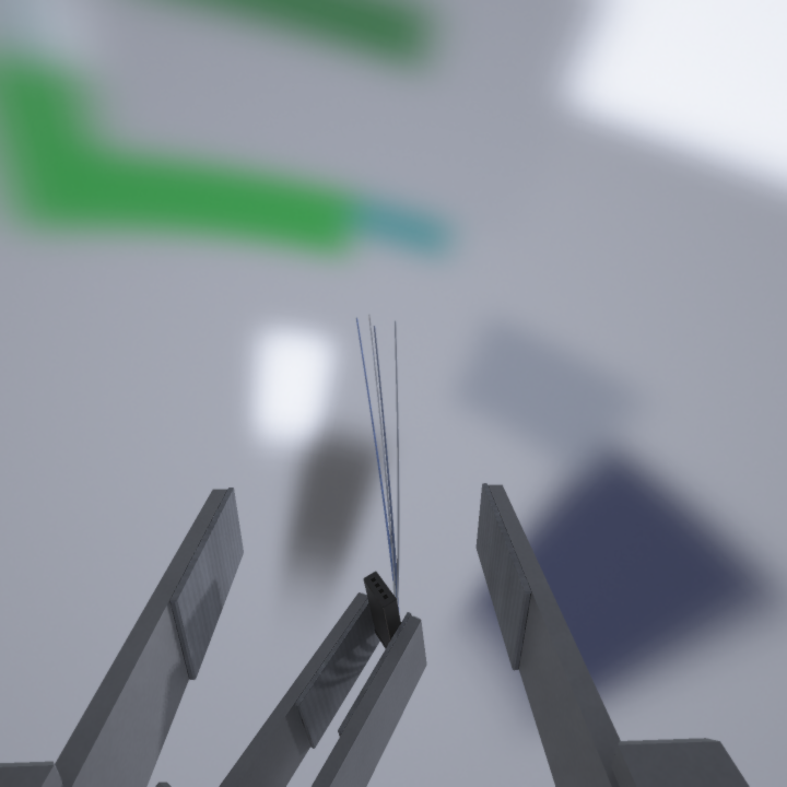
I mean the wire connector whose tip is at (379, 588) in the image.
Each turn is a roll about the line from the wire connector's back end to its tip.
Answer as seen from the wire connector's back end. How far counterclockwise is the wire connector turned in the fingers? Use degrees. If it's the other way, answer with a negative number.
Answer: 28
